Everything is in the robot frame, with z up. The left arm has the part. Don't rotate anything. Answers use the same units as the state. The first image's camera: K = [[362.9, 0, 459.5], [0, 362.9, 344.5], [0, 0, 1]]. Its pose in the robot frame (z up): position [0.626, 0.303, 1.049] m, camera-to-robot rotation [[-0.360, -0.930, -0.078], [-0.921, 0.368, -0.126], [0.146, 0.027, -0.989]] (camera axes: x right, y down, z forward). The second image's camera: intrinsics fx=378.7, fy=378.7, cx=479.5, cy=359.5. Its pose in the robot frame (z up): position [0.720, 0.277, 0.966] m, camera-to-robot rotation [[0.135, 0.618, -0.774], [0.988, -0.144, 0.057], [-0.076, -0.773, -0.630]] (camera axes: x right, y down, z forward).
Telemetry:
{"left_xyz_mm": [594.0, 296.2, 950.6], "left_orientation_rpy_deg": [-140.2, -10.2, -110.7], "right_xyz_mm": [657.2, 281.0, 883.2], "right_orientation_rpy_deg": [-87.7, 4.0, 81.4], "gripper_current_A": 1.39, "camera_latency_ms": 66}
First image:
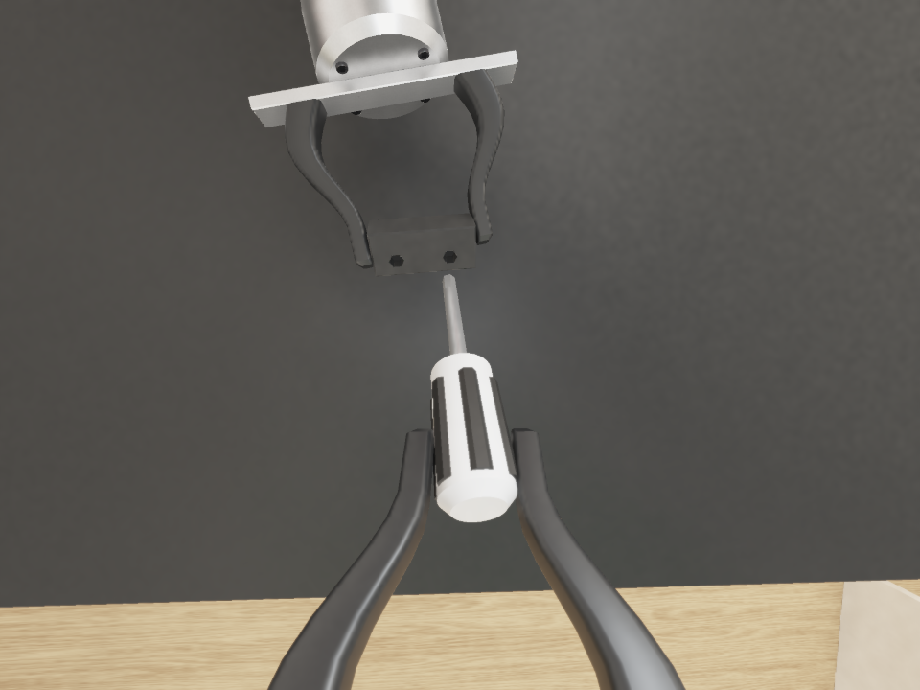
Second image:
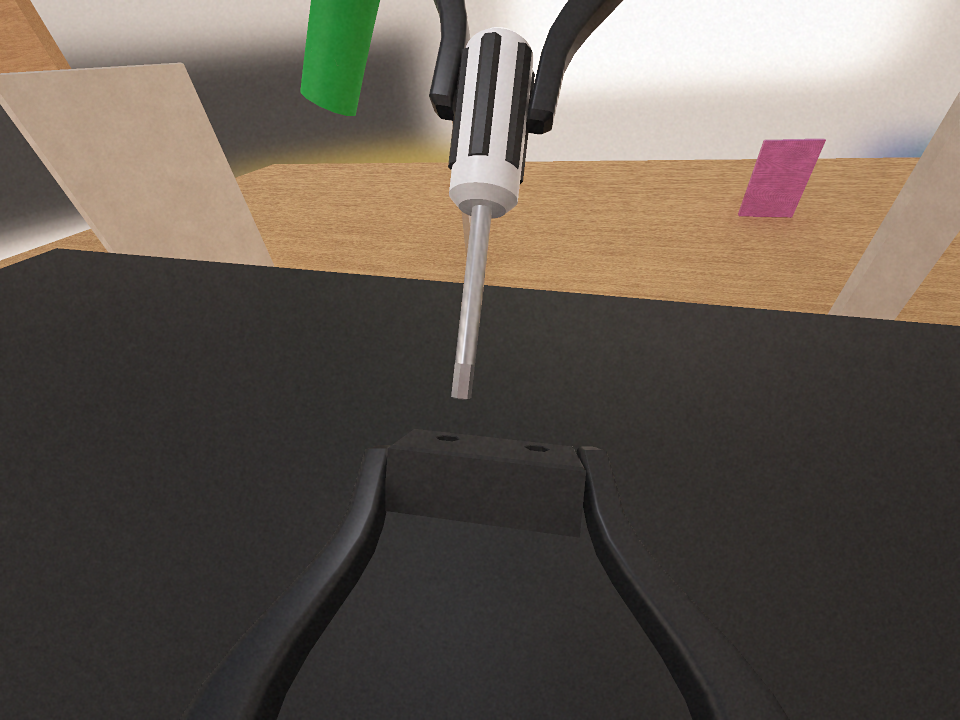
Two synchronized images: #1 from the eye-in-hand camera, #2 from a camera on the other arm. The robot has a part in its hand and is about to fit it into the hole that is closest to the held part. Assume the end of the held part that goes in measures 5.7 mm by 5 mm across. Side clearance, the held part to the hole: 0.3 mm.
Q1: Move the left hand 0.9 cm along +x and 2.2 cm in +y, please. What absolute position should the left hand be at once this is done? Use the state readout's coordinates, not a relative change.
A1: [603.0, 318.2, 950.6]

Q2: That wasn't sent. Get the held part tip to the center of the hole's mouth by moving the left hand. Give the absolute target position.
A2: [603.4, 291.2, 945.9]
